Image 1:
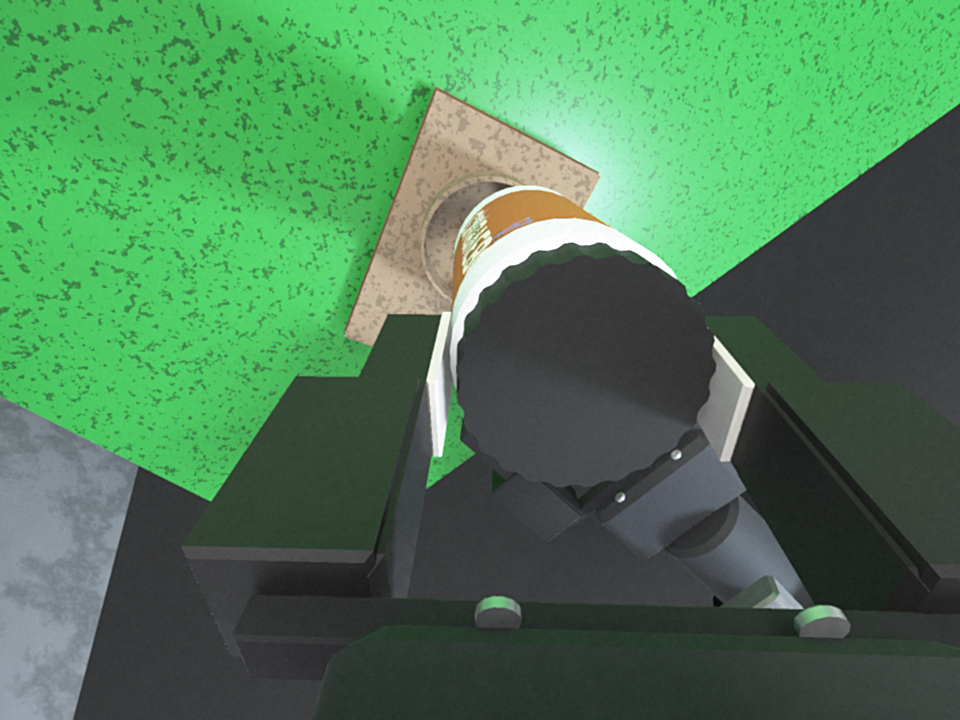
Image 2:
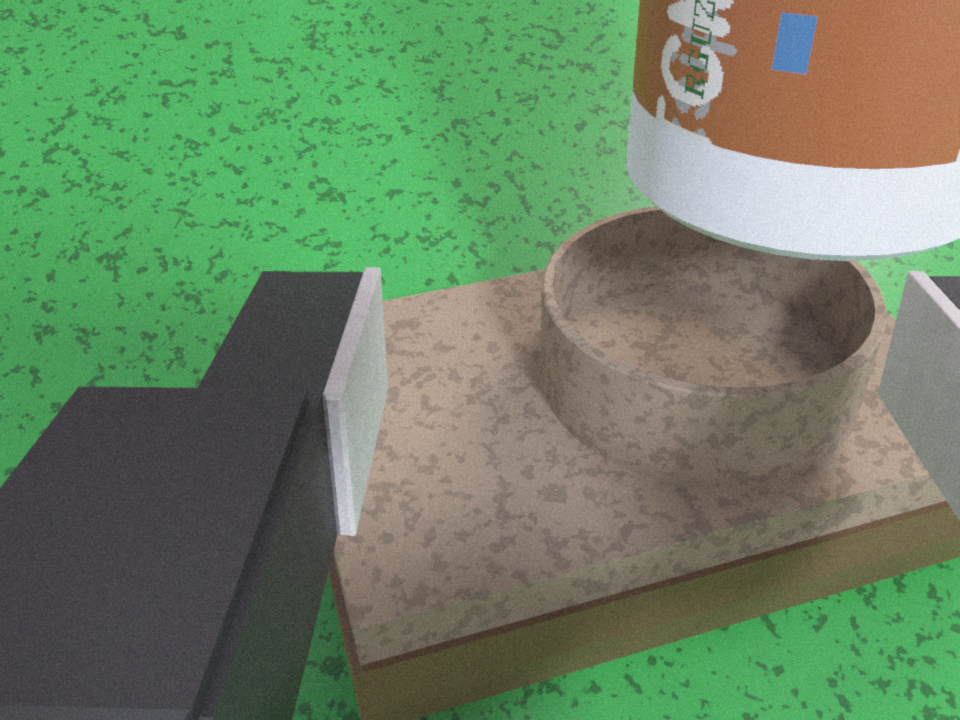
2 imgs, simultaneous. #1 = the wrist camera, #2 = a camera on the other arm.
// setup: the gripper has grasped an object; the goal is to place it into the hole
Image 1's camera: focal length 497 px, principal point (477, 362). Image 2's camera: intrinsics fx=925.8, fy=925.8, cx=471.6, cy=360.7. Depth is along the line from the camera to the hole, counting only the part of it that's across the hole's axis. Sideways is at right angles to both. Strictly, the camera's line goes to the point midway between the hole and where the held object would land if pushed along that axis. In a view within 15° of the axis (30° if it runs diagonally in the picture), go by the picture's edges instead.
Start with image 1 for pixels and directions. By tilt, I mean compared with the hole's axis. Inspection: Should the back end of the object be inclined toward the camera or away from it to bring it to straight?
The back end should be inclined 2.5° away from the camera.

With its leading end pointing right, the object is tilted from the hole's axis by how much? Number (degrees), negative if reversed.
0.6

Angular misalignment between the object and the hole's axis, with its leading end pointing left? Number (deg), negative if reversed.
-0.6

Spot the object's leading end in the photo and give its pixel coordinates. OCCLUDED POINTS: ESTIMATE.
(523, 258)

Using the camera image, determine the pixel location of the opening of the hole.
(488, 249)

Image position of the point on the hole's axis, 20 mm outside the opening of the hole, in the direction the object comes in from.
(492, 261)

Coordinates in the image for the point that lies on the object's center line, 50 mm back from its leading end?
(541, 295)

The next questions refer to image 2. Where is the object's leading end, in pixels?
(800, 179)

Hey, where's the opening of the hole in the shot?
(709, 285)

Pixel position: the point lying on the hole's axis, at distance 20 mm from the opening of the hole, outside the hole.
(724, 191)

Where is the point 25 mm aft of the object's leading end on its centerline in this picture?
(832, 24)

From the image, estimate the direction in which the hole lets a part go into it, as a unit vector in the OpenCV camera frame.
[0.03, 0.78, 0.63]

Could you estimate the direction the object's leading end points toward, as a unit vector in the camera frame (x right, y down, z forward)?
[0.02, 0.81, 0.59]

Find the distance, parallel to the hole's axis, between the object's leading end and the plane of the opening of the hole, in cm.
2.6 cm

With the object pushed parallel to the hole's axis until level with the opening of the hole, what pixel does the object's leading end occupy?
(773, 307)

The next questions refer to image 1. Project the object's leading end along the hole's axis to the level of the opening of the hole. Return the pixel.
(515, 243)

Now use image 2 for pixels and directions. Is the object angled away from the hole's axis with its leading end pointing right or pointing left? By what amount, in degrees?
Right, 0.4 deg
